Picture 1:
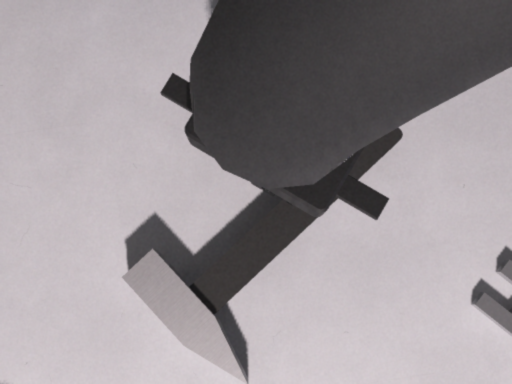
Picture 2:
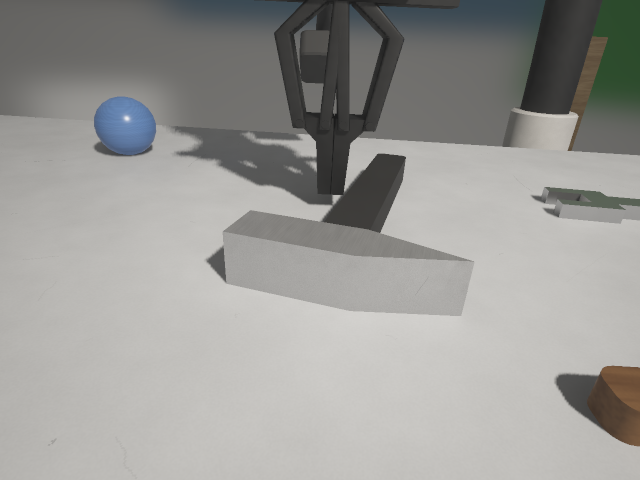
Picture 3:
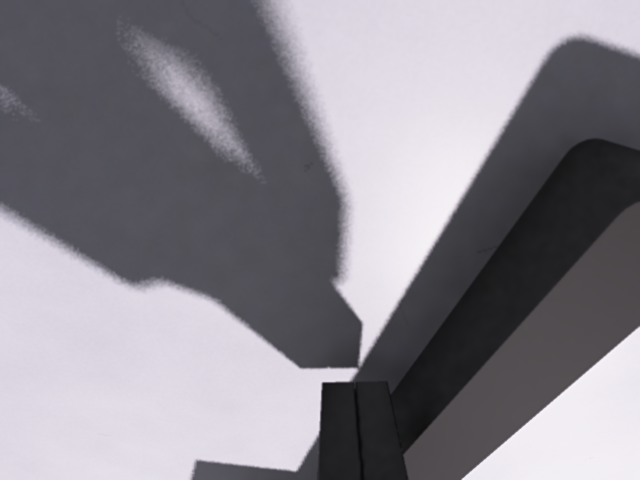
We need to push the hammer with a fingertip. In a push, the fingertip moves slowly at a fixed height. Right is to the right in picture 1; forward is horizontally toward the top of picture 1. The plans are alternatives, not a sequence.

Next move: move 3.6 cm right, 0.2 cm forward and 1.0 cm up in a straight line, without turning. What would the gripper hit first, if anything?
The hammer

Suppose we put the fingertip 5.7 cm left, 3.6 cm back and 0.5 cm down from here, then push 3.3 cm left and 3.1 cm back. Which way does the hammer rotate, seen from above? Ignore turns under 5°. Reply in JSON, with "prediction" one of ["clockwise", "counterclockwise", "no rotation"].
{"prediction": "counterclockwise"}

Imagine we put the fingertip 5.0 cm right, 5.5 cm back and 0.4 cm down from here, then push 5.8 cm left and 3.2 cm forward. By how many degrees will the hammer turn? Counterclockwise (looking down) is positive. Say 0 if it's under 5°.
28

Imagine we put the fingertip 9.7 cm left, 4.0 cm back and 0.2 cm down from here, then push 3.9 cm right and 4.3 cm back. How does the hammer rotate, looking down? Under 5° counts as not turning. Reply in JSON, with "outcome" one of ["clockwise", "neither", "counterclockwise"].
{"outcome": "counterclockwise"}

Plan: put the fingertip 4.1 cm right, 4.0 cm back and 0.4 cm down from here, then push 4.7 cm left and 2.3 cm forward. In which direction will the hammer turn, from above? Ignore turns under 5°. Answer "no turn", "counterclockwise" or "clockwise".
counterclockwise

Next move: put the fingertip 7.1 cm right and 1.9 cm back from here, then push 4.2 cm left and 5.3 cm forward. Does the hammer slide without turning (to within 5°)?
No.

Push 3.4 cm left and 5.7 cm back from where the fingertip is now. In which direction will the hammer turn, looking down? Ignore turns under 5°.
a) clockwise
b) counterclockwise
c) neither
a
